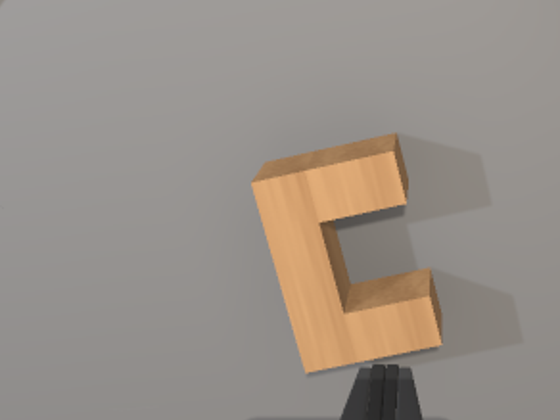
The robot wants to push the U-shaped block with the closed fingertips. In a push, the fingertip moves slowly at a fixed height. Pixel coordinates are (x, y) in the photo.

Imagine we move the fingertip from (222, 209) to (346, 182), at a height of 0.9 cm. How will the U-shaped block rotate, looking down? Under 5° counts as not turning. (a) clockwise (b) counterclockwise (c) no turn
a
